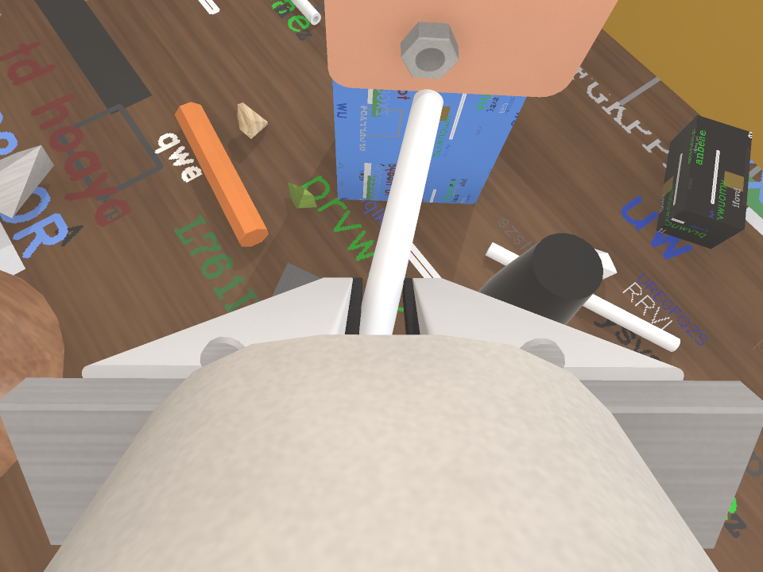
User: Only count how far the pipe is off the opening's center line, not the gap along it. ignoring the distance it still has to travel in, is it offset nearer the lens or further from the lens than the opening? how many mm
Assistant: nearer the lens, 3.5 mm
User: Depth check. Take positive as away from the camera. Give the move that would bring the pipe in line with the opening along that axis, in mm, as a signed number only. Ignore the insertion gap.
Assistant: +3.5
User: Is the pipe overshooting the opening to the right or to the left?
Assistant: left
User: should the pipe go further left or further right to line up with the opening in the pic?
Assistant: further right
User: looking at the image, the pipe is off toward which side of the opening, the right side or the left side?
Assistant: the left side
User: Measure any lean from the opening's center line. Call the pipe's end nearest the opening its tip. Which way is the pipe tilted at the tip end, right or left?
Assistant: Right
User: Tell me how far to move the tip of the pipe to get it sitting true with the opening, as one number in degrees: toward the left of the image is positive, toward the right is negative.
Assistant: 12°
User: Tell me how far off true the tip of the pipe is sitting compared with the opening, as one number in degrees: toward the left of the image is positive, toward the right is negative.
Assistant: -12°
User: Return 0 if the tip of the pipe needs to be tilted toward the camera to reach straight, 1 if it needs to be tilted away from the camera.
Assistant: 0
